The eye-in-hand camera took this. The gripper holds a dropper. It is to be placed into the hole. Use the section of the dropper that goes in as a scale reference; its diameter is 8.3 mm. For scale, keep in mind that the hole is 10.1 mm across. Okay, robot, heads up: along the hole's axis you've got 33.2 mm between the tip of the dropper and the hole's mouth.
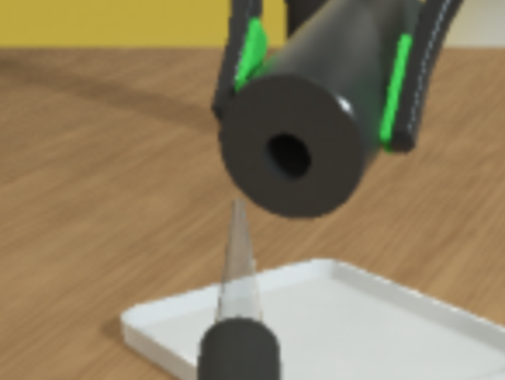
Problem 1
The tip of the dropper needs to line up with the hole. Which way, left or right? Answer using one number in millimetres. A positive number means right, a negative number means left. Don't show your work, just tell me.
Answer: -1.7
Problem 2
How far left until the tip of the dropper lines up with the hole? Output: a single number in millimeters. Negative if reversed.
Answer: 1.7
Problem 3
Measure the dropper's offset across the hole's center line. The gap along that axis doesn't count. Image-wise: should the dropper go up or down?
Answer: Down
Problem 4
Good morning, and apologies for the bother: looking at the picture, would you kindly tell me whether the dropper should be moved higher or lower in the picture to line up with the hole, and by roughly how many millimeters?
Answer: Lower, by 5.0 mm
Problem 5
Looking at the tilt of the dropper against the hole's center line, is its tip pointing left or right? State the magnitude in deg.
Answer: 20° left
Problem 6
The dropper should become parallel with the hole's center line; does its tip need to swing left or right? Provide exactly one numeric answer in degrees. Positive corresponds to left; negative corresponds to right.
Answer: -20
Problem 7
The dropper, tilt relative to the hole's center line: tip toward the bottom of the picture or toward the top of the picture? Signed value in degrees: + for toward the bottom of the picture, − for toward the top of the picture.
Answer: -1
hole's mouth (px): (287, 157)
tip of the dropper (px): (238, 202)
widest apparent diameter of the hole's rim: 50 px
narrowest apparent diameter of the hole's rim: 44 px
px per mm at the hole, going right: 4.7
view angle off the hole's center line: 29°
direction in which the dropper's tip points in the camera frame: [-0.04, -0.60, 0.80]
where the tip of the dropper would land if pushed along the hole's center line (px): (295, 134)
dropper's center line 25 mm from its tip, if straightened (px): (186, 265)
